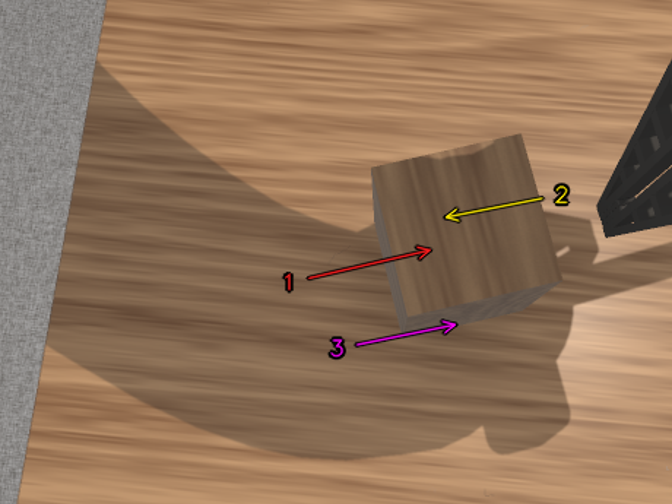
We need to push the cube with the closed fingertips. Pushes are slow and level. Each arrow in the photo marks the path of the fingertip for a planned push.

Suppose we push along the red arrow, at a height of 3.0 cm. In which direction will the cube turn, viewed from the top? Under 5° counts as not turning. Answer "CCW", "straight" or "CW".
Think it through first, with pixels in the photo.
The push goes from (308, 278) to (429, 250).
In the photo, it goes mostly right.
The center of mass is at (455, 247).
The push's line passes through the center of mass.
Pushing right, through the center of mass, slides it with almost no turn.
Answer: straight
